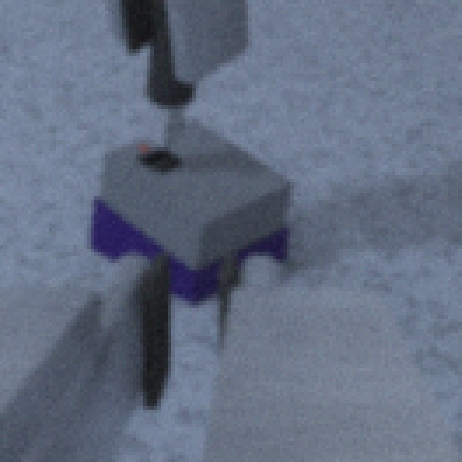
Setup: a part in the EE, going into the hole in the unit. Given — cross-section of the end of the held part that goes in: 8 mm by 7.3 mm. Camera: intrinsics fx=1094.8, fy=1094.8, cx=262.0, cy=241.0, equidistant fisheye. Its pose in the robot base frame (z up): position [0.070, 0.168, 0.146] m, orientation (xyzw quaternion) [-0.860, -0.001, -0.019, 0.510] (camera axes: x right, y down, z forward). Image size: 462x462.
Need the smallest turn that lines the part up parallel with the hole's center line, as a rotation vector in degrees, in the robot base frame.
[-1, 0, 0]

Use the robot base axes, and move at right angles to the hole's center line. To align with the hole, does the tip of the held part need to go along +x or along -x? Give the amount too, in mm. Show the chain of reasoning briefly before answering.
Move right ≈ 0.1 mm, along [0.99, 0.01, -0.14]
Move to the far side ≈ 2.6 mm, along [0.01, 0.99, 0.13]
x: 0.1 × 0.99 + 2.6 × 0.01 = 0.1 mm
So: 0.1 mm +x

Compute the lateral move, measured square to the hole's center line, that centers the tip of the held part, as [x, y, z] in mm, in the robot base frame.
[0.1, 2.6, 0.3]

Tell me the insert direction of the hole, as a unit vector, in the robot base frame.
[-0.13, 0.13, -0.98]

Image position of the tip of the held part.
[164, 138]

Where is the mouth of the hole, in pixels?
[161, 160]

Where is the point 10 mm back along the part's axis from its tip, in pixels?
[168, 104]

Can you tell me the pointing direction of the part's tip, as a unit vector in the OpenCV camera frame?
[-0.17, 0.79, 0.59]

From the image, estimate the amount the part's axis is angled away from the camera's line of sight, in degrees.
58

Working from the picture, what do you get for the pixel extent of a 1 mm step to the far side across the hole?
2.1

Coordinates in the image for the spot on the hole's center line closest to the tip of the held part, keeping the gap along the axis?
[165, 133]

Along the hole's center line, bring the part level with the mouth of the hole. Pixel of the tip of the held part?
[160, 166]
